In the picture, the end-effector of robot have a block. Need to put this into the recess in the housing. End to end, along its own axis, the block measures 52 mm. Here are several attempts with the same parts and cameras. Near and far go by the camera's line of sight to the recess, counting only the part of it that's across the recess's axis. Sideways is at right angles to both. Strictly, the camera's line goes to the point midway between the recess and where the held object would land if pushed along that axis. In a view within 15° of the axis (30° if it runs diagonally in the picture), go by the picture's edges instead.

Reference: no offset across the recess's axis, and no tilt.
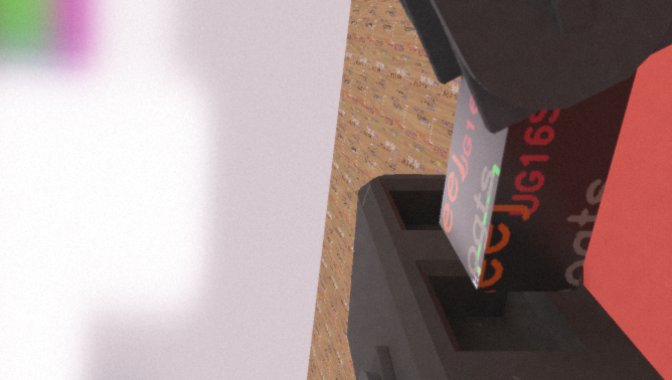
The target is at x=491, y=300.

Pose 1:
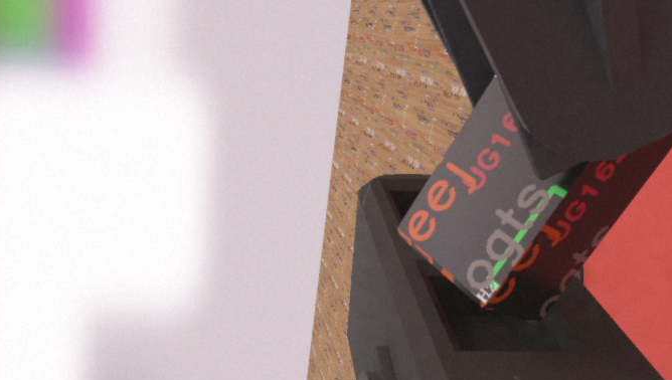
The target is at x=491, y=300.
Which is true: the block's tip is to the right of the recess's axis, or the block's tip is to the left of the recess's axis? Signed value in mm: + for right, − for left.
-4.6
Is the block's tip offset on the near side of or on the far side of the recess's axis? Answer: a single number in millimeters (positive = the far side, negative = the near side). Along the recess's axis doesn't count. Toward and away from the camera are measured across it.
-3.6
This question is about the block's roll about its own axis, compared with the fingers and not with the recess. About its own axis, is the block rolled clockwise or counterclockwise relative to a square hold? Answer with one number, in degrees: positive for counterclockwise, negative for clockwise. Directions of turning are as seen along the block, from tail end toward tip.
24
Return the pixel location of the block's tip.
x=462, y=278

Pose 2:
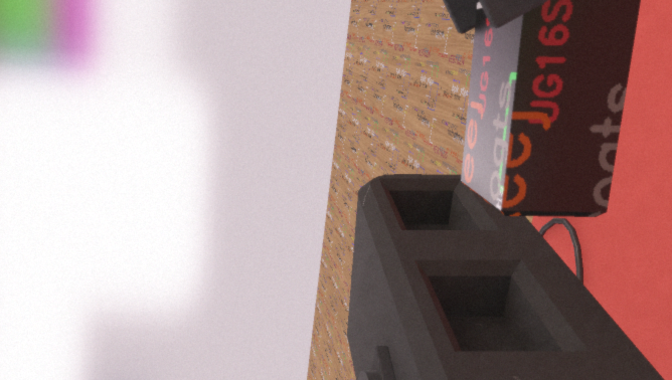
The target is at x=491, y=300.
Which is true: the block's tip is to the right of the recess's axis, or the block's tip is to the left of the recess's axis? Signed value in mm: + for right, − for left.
1.7
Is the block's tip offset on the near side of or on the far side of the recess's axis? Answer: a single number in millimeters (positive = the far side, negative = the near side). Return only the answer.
2.1
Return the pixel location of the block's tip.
x=525, y=200

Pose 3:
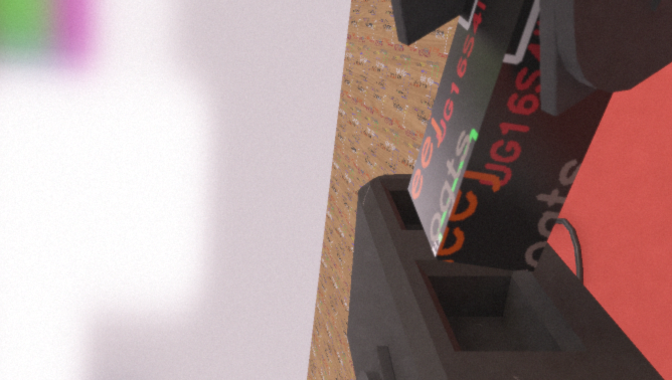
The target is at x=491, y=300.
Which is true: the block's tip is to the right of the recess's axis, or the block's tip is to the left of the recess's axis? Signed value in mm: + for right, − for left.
-5.7
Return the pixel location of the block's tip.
x=463, y=231

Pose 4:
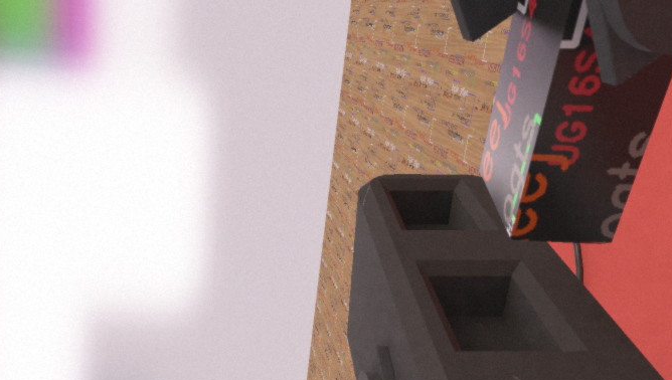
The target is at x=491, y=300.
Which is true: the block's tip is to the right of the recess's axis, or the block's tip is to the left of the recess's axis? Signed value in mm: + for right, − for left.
3.6
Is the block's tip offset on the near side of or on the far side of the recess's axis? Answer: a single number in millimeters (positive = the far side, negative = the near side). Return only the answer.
5.6
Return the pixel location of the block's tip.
x=537, y=208

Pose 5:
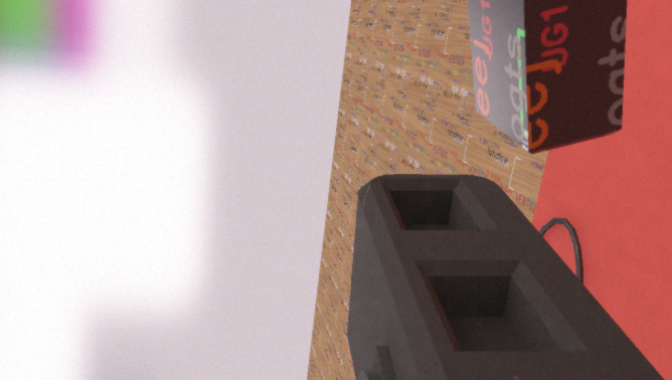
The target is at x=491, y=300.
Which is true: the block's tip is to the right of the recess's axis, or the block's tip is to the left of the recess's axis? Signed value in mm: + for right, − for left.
1.9
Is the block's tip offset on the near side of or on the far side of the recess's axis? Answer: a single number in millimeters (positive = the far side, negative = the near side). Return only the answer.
16.0
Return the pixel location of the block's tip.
x=542, y=124

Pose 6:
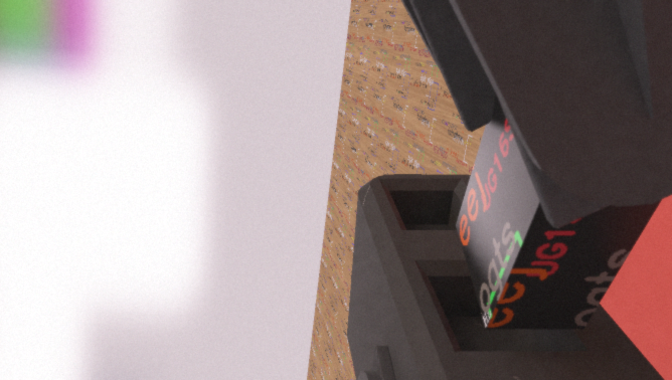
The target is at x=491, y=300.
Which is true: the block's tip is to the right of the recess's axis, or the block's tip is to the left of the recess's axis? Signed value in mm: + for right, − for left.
2.3
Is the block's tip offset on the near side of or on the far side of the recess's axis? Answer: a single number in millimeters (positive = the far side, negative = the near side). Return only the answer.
-0.2
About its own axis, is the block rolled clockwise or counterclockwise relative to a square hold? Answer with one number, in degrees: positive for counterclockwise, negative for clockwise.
0
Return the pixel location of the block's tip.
x=513, y=277
